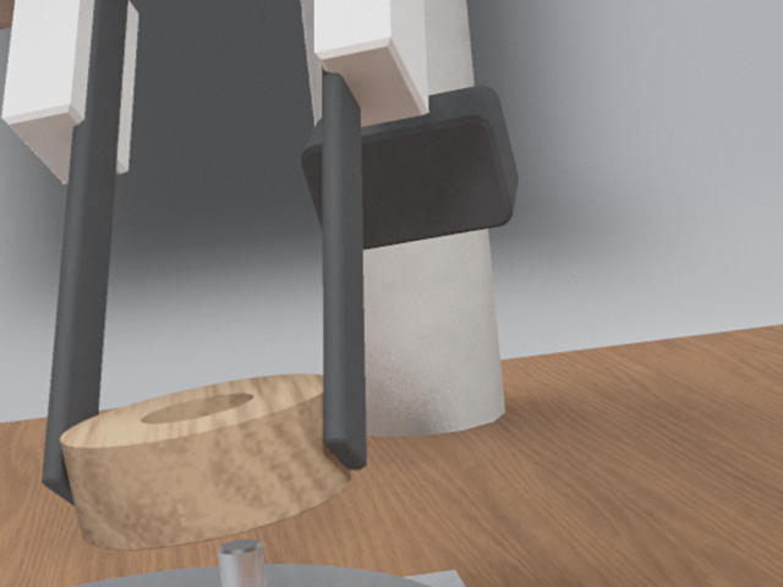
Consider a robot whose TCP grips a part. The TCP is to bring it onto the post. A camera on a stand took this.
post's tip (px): [239, 544]
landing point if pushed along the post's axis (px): [224, 563]
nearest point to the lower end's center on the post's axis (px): [232, 488]
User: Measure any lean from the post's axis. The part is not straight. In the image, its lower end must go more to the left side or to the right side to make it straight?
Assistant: left
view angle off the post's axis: 75°
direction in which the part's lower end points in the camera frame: [0.19, 0.97, 0.12]
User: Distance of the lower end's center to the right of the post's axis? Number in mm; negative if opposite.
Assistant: -2.8
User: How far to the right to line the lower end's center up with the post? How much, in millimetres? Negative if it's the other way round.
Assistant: 2.8
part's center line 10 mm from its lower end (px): [205, 446]
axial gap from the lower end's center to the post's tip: 9.9 mm
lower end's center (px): [217, 504]
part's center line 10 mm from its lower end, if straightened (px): [211, 445]
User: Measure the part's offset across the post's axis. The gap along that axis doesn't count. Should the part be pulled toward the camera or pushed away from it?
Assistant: pushed
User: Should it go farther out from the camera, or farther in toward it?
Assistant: Farther out from the camera, 10.2 mm.
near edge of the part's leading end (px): [220, 538]
